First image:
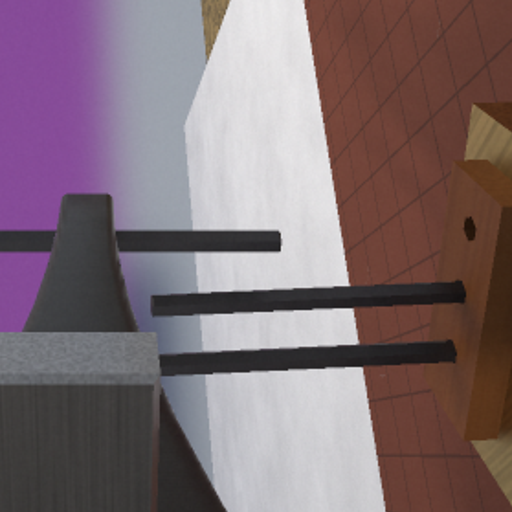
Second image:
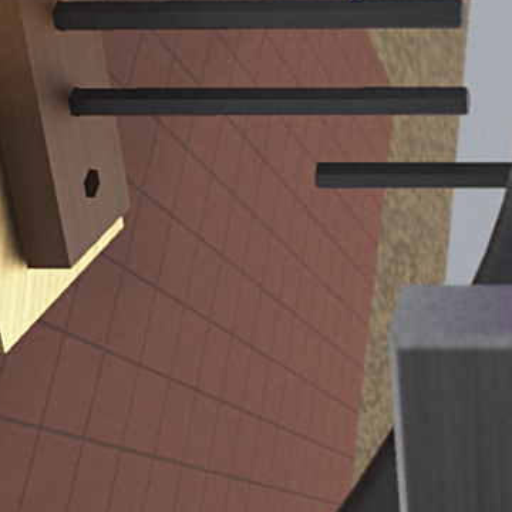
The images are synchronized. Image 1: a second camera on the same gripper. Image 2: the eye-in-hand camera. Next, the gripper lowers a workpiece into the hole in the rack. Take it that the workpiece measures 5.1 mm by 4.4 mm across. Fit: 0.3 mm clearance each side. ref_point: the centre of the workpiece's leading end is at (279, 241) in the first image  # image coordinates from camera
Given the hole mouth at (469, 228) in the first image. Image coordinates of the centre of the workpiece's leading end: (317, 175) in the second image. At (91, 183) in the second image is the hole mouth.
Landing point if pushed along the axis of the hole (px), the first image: (467, 233)
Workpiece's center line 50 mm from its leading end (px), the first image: (38, 241)
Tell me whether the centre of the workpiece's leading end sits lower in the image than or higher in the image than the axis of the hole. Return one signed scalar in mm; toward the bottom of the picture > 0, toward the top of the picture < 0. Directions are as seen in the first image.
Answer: +0.9
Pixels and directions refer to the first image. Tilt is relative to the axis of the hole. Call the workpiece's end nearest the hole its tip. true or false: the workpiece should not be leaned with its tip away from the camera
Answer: false
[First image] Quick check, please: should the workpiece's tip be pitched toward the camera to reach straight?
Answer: No
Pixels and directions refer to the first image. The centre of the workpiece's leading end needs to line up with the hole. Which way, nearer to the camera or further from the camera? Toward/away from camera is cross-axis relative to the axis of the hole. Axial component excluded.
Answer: Nearer
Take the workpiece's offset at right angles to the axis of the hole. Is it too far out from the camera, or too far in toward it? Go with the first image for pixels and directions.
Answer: Too far out from the camera, 1.2 mm.
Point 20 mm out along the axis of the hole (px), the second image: (204, 183)
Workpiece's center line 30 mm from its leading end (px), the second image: (492, 175)
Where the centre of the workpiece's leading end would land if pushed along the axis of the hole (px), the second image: (92, 174)
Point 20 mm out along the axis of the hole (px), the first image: (374, 233)
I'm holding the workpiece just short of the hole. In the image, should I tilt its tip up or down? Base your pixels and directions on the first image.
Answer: Up
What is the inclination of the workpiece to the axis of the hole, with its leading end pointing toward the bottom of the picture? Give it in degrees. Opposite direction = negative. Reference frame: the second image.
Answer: 0
